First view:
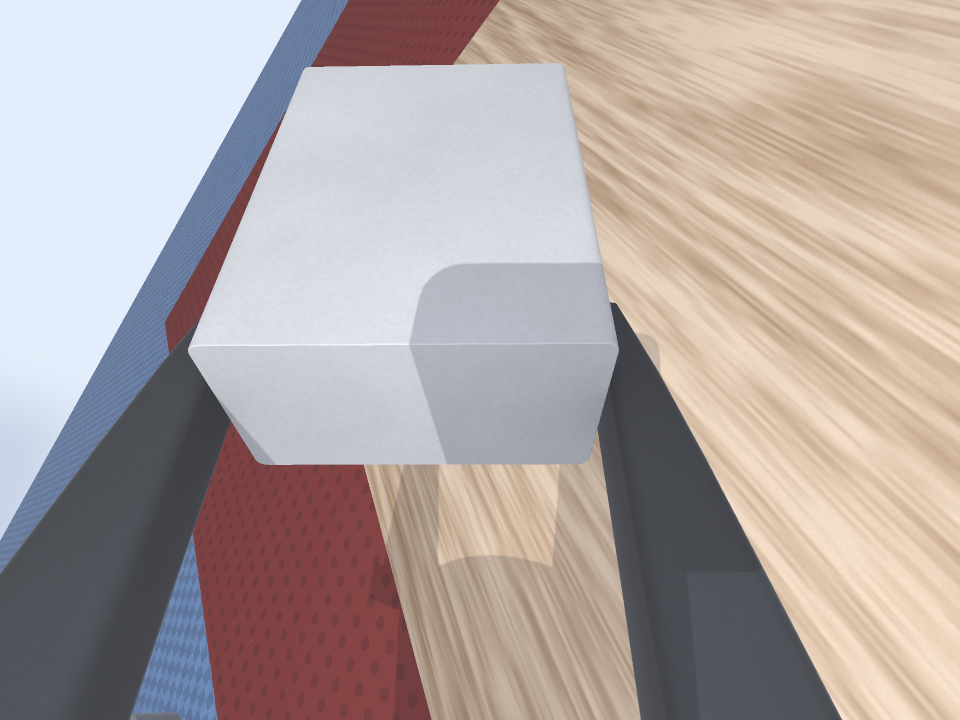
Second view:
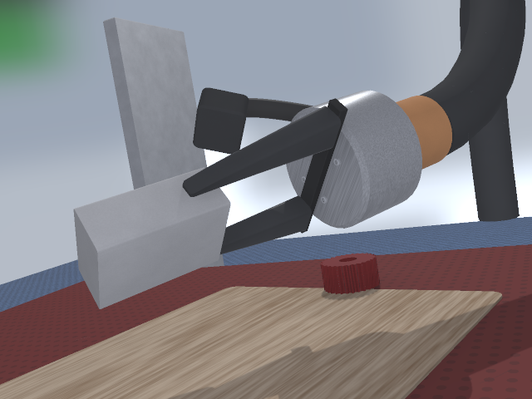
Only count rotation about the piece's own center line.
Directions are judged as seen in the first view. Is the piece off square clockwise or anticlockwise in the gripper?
anticlockwise
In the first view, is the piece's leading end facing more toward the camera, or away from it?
away
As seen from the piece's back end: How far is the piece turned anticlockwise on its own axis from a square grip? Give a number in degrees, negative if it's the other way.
2
